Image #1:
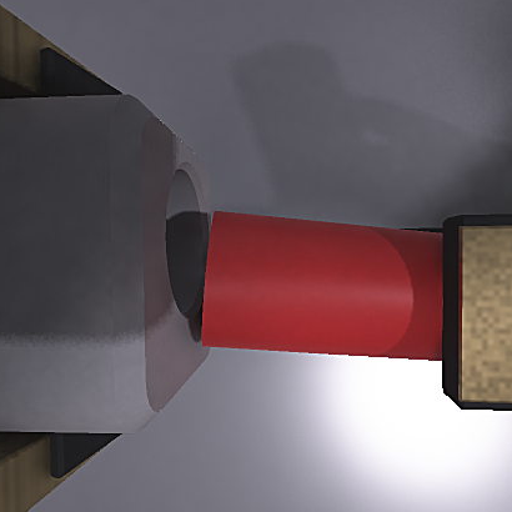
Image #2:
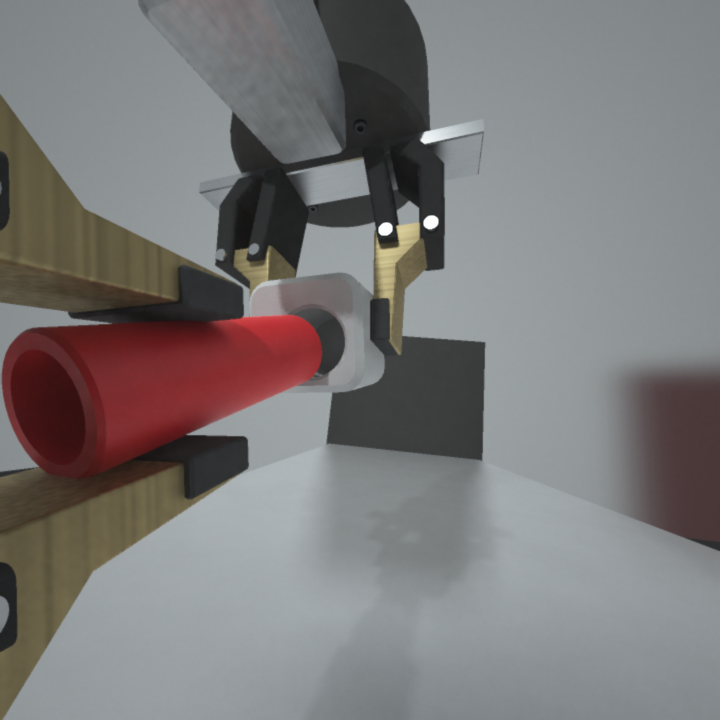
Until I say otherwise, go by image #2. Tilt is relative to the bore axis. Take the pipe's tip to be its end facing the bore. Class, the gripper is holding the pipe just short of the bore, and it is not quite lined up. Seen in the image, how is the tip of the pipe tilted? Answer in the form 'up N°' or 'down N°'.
up 10°

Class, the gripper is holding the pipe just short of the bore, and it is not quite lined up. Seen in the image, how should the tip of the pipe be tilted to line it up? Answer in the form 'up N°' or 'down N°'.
down 10°

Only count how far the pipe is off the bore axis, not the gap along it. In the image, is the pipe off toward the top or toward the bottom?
Bottom

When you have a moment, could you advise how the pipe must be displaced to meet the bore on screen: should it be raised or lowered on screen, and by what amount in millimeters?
Raised, 3.1 mm

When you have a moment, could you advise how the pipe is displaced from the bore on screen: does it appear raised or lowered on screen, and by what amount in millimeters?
Lowered, 3.1 mm

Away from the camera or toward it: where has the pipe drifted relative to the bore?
Away from it

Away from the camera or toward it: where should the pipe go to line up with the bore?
Toward it

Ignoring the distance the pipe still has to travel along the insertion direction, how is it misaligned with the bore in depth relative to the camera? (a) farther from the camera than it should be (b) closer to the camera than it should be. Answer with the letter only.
a

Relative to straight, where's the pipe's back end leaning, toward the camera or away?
It's leaning away from the camera.
